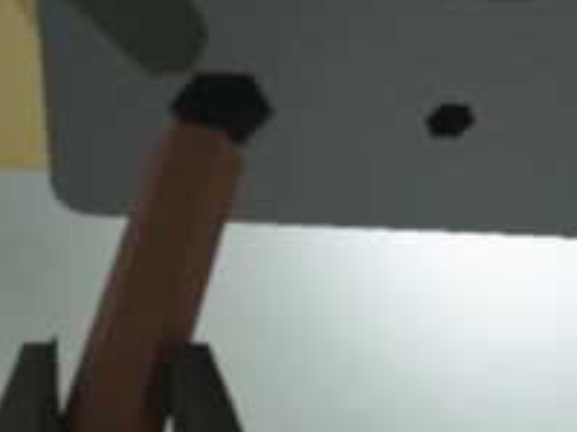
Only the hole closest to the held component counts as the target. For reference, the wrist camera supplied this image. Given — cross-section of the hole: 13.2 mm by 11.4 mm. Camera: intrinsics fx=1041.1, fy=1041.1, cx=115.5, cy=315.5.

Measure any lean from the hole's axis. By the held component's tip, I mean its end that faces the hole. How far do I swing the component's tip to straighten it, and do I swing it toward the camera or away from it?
10°, away from the camera
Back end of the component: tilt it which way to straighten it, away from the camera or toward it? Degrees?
Toward the camera, 10°
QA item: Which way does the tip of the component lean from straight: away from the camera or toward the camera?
The tip leans 10° toward the camera.
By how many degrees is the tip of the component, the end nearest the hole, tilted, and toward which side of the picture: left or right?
13° to the right
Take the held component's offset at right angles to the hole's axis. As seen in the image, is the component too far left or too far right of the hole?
Too far left
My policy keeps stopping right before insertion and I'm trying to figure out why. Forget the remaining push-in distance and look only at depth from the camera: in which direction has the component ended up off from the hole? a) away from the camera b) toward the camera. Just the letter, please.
b
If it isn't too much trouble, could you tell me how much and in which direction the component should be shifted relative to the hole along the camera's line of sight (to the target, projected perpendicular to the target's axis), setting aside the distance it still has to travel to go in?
2.2 mm away from the camera
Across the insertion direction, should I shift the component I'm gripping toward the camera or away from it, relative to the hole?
I should shift it away from the camera.
